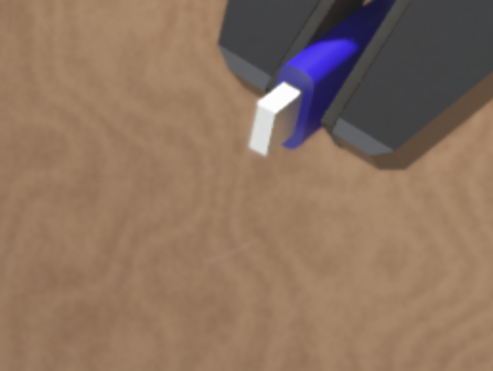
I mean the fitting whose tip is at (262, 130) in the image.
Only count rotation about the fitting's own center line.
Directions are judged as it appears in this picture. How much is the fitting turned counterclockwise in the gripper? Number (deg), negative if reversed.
8
